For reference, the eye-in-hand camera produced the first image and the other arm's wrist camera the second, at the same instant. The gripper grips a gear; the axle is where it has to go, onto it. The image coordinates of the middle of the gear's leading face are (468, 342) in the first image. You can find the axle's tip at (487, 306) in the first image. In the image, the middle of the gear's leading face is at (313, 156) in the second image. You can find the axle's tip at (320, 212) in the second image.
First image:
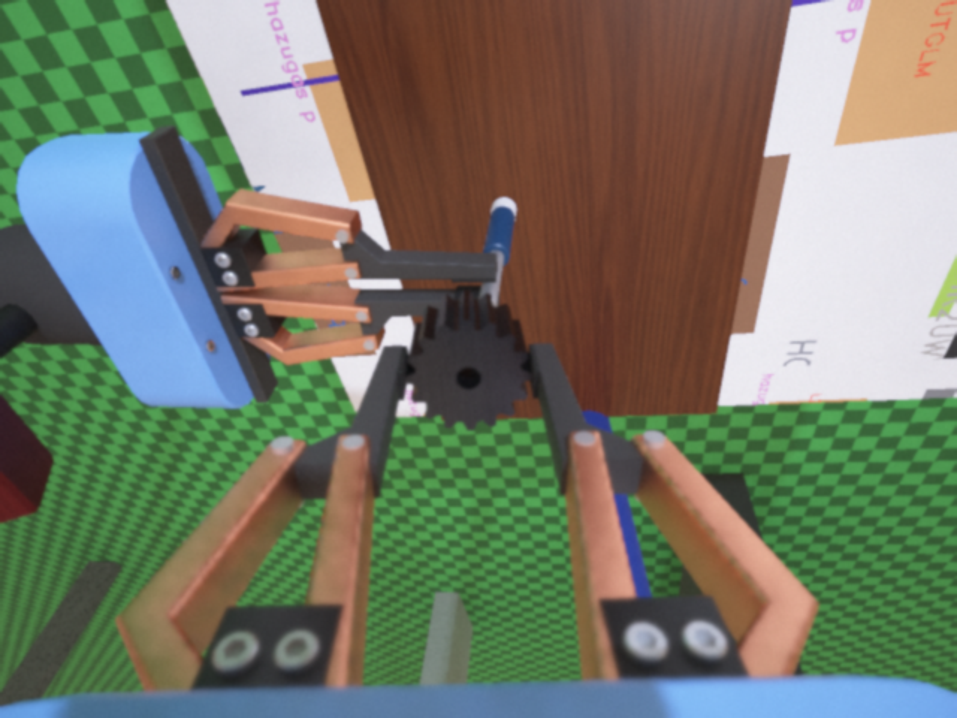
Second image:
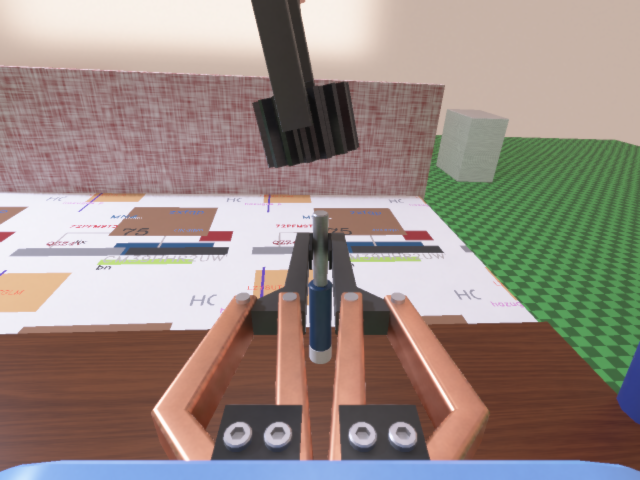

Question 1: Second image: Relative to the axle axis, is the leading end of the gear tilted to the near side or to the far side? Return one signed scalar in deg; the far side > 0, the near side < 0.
-9

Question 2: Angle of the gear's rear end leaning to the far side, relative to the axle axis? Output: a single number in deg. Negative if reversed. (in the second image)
+9

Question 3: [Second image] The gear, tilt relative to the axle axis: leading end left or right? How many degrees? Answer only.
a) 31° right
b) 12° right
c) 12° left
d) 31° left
b

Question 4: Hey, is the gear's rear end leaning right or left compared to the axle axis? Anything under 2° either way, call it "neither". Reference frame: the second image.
left

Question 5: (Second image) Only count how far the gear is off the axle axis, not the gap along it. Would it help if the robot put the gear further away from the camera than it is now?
Yes
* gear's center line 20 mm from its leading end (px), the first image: (468, 372)
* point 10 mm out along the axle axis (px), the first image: (484, 322)
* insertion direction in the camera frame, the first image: [0.11, -0.64, 0.76]
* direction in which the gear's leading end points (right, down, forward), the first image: [-0.02, -0.46, 0.89]
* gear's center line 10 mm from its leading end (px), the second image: (307, 130)
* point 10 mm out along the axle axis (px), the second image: (320, 191)
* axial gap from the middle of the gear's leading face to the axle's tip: 26 mm
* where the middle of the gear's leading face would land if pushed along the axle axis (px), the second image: (313, 216)
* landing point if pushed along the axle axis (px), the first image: (476, 300)
